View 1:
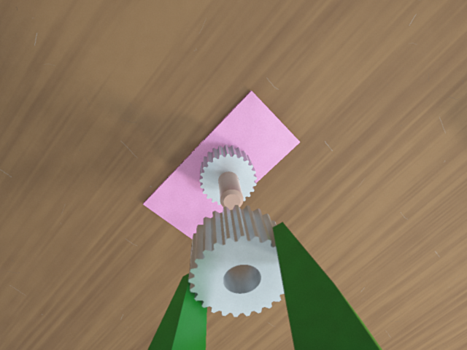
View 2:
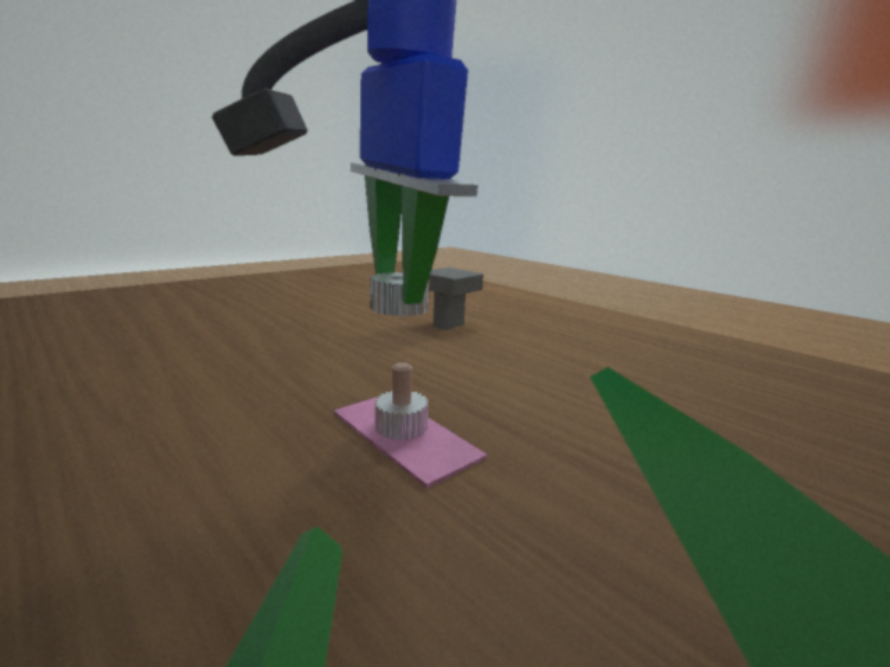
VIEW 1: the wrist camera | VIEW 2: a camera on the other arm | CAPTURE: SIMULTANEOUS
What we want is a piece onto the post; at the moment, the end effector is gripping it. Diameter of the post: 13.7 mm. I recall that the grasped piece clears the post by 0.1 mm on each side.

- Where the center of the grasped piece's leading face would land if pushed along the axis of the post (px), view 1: (229, 198)
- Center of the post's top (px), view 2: (402, 364)
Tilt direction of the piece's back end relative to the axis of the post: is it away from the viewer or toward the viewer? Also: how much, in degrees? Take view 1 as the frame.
Away, 1 degree
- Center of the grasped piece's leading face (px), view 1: (236, 243)
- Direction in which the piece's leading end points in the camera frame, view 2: [-0.05, 0.95, 0.31]
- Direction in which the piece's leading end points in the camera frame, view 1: [-0.09, -0.41, 0.91]
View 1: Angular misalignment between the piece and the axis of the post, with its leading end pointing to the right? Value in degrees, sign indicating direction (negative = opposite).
0
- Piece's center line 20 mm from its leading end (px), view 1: (242, 278)
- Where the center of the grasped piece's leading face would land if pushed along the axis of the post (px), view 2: (398, 365)
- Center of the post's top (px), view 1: (232, 201)
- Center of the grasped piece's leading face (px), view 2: (399, 308)
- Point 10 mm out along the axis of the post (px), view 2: (402, 351)
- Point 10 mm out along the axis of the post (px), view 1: (233, 210)
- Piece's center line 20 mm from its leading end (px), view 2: (400, 279)
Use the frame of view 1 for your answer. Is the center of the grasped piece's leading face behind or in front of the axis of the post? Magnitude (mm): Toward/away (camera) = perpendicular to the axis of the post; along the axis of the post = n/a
In front, 2.4 mm
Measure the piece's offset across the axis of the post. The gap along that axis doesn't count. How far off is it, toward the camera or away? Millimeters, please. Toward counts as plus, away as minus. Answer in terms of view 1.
+2.4 mm
